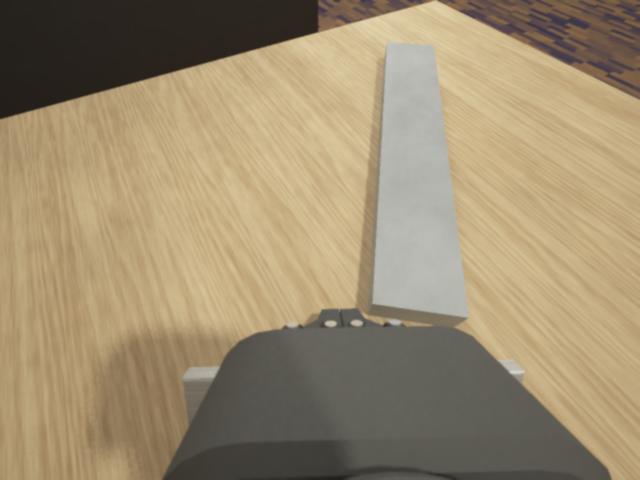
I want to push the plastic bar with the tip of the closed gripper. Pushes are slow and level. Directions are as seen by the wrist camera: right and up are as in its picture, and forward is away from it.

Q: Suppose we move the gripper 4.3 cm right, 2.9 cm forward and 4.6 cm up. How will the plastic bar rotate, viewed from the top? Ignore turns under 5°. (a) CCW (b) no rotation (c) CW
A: a
